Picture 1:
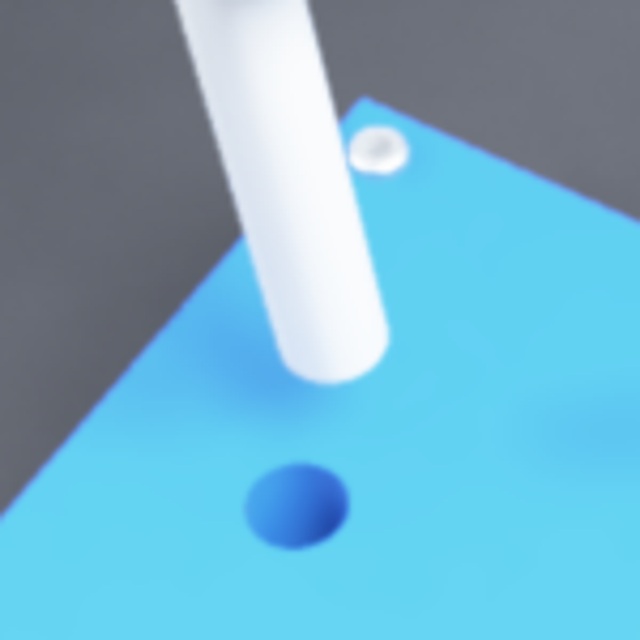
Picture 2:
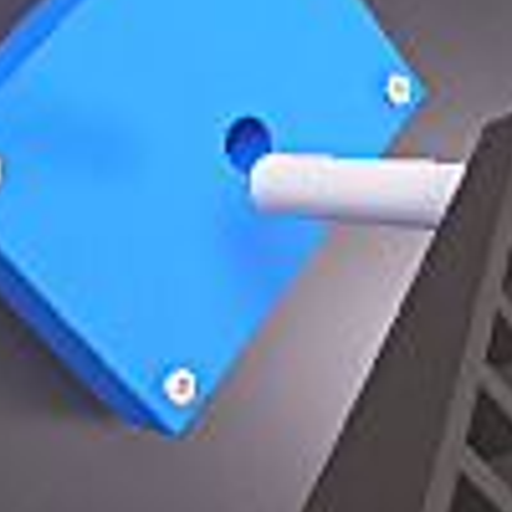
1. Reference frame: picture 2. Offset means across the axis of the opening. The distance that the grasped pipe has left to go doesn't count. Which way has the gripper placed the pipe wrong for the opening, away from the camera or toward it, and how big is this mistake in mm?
Toward the camera, 5.7 mm.
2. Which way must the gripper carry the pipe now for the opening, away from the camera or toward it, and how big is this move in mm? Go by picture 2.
Away from the camera, 5.7 mm.
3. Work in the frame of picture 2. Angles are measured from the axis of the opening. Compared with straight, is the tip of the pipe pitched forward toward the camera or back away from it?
The tip is pitched forward toward the camera.
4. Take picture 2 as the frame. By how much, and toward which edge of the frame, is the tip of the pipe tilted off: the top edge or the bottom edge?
3° toward the top edge
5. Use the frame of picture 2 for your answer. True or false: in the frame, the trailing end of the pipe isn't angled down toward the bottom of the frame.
False
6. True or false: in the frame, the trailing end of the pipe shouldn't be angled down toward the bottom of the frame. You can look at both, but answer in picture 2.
True
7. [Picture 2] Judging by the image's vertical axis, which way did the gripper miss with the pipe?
Down
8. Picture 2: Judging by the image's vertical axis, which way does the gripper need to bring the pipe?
Up
